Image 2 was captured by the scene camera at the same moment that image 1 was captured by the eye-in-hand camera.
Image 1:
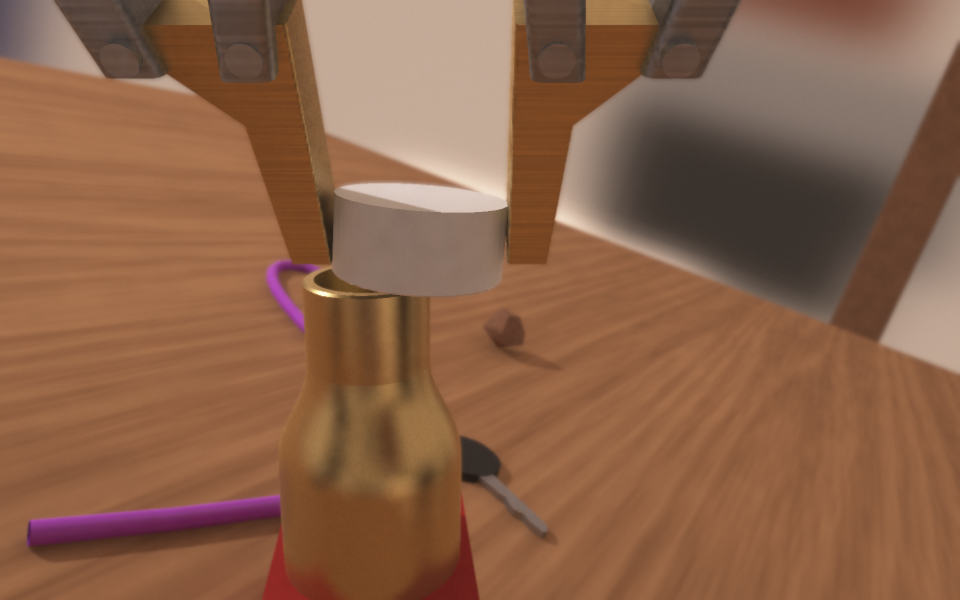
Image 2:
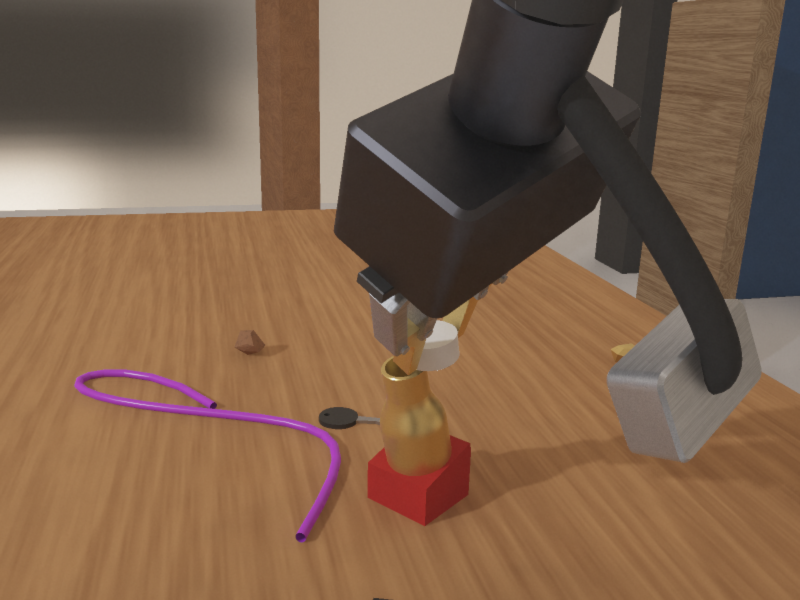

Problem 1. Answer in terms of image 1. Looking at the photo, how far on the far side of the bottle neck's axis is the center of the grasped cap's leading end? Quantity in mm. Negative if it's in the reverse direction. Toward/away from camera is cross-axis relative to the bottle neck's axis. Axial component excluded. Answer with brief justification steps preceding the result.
Image 1: leading end at [417, 273], bottle neck at [366, 277]
Image 2: leading end at [431, 356], bottle neck at [403, 365]
Let g be the gap along the axis, d the offset away from image 1's camera, and s the offset to the right in image 1
s ≈ 8.7 mm
In image 1 it looks 0.6 mm out along the axis: 0.96 g + 0.27 d - 0.01 s = 0.6
In image 2 it looks 14.8 mm across the axis (right is positive): -0.72 d + 0.7 s = 14.8
Solving: g = 4.1 mm, d = -12.1 mm
Answer: -12.1
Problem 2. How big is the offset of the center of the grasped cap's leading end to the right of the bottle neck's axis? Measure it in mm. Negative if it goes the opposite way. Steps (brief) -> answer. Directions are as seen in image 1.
Leading end at [417, 273], bottle neck at [366, 277]
Gap along the axis ≈ 4.1 mm
Pushed straight on, it lands at [417, 297]
Its miss has a component of 50.6 px right
Scale that way ≈ 5.81 px/mm
Offset = 50.6 / 5.81 = 8.7 mm
Answer: 8.7
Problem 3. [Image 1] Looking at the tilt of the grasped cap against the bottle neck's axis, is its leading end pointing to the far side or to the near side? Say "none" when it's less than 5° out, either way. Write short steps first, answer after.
If it were straight, the grasped cap would be seen about 75° from end-on
It's seen about 75° from end-on
Its back end leans 75 - 75 = 0°
Answer: none
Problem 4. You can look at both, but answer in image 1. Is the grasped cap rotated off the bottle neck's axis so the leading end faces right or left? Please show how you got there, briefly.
Leading end at [417, 273]
10 mm back along its center line: [421, 213]
If it were straight, that would be at [417, 213]
The difference has a component of 4.0 px right
At about 6.25 px/mm, that's 4.0 / 6.25 = 0.6 mm
Its back end leans asin(0.6 / 10) = 3° that way, so its leading end points left
Answer: left
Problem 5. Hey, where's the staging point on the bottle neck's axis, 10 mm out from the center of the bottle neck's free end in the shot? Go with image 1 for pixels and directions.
[365, 223]
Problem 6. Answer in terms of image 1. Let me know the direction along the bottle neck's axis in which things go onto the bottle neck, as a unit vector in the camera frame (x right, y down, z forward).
[-0.02, 0.95, 0.30]
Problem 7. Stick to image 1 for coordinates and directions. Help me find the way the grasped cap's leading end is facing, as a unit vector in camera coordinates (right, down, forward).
[-0.08, 0.96, 0.28]
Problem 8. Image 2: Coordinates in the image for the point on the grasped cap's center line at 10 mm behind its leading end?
[429, 339]
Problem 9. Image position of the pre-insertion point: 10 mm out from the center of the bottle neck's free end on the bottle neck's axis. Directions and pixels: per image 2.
[400, 349]
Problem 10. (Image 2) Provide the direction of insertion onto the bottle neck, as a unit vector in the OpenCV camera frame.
[0.15, 0.85, 0.50]
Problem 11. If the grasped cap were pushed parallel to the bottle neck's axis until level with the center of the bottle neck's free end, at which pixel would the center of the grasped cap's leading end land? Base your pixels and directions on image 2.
[432, 363]
